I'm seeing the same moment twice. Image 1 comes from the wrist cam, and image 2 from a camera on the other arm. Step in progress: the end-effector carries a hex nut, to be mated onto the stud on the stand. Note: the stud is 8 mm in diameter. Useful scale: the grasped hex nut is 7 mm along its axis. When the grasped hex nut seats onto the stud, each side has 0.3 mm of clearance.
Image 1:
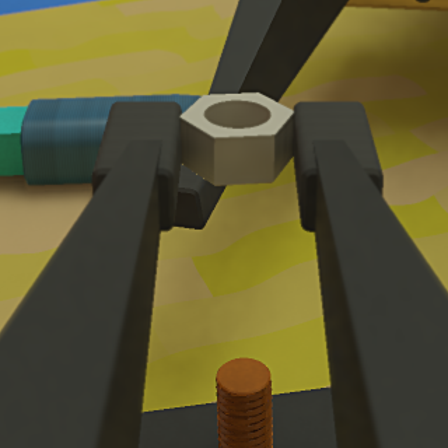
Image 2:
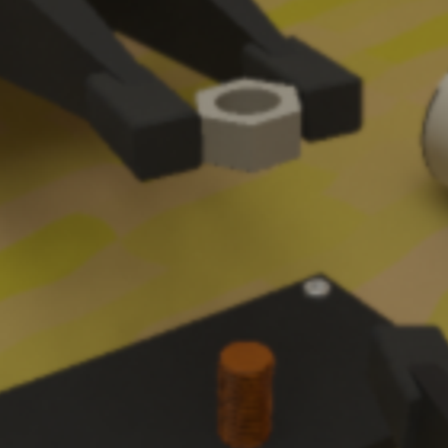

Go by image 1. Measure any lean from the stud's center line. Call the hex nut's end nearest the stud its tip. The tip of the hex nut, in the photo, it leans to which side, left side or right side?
left
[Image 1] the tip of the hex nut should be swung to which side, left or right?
right
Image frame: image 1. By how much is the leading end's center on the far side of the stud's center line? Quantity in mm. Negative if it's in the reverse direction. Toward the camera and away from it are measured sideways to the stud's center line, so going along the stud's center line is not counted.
0
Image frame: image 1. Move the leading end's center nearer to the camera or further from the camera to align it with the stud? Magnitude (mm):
0 mm
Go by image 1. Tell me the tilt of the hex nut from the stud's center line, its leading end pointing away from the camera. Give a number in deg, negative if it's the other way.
-0.1
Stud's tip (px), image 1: (243, 374)
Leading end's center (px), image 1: (236, 161)
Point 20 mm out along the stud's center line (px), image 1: (239, 250)
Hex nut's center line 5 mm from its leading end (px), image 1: (237, 126)
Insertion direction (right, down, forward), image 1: [0.03, 0.94, 0.33]
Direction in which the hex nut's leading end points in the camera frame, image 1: [-0.01, 0.94, 0.33]
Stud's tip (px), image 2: (246, 355)
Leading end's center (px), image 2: (249, 148)
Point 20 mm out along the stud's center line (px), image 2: (248, 236)
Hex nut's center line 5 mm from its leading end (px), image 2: (248, 113)
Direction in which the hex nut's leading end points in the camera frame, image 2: [0.09, 0.86, 0.50]
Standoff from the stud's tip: 33 mm
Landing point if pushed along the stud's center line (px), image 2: (247, 356)
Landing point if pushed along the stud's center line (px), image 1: (243, 373)
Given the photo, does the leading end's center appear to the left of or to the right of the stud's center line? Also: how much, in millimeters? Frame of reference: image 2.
0 mm
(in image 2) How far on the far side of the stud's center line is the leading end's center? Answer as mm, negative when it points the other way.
0
